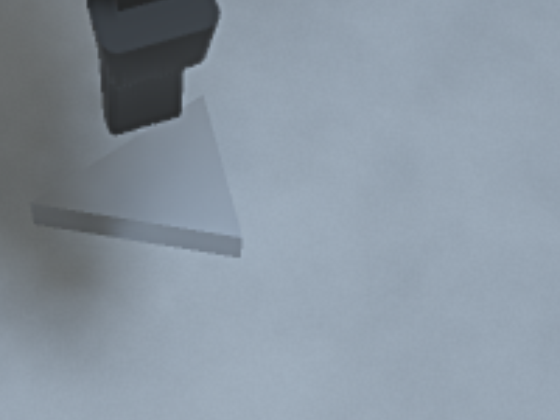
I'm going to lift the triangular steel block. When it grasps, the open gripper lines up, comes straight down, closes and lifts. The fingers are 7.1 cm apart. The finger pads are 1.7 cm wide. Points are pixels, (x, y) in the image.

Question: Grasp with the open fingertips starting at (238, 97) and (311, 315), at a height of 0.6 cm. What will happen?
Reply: The fingers miss it, and close on air.
